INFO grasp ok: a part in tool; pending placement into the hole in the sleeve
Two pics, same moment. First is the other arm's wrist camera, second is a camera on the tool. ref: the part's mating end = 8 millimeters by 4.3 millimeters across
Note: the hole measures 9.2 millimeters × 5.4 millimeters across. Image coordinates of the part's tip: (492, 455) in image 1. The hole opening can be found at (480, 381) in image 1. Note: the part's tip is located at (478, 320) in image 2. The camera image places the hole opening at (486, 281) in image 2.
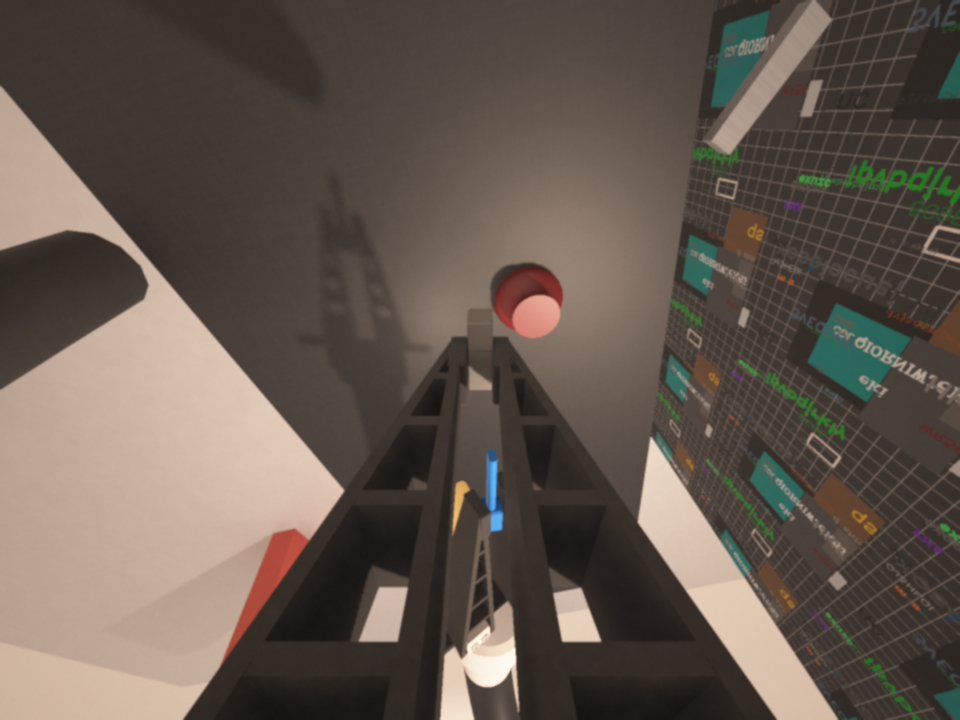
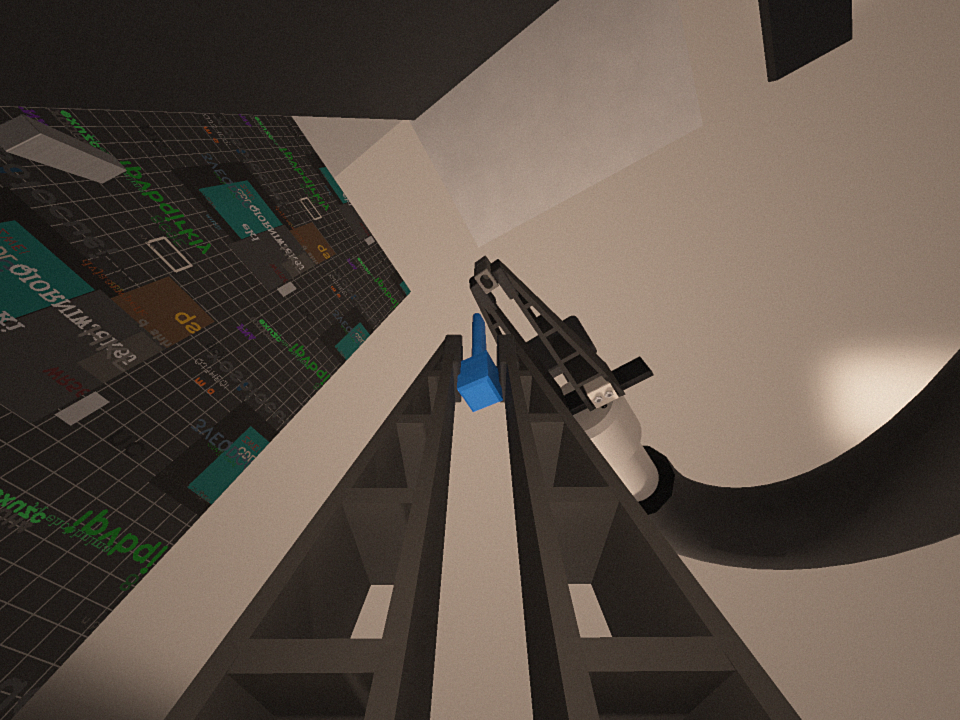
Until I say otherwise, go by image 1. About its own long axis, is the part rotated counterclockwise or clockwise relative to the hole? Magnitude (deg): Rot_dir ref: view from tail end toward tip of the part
Clockwise, 8 deg
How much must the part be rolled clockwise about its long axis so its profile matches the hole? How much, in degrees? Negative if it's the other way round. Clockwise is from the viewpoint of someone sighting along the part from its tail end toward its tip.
-8
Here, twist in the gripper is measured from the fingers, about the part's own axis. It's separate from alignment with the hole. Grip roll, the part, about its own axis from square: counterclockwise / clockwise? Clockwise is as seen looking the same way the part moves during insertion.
Counterclockwise
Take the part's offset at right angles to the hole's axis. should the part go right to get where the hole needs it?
no
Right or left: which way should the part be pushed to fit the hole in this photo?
It should be pushed to the left.
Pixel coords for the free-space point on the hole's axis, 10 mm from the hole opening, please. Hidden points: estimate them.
(480, 399)
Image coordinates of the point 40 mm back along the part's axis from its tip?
(490, 504)
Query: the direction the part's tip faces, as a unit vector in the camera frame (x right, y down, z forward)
[0.00, -0.84, -0.54]
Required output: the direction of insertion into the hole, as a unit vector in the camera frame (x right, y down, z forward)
[0.00, -0.84, -0.54]
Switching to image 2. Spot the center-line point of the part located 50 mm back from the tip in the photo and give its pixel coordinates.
(480, 382)
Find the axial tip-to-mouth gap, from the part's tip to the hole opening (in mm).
45 mm
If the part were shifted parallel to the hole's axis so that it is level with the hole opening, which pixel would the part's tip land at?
(478, 287)
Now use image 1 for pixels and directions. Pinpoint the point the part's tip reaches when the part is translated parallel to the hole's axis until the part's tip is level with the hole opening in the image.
(494, 380)
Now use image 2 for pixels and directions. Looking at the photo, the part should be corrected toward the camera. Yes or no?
Yes
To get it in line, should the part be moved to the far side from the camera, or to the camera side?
To the camera side, 3 mm.
